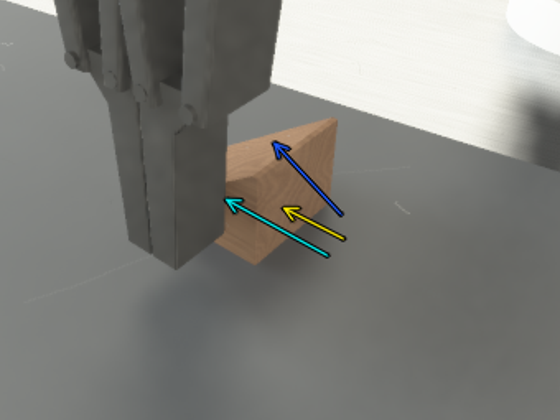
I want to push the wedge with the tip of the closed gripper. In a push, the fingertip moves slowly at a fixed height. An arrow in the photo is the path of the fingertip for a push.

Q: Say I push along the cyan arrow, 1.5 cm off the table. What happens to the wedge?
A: It slides, and turns clockwise by about 25° (seen from above).

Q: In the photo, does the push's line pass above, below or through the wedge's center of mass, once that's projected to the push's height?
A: Below it

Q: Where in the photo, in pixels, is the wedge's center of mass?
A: (255, 183)

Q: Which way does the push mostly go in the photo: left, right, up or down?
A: left

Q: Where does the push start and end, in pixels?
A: From (327, 255) to (226, 199)
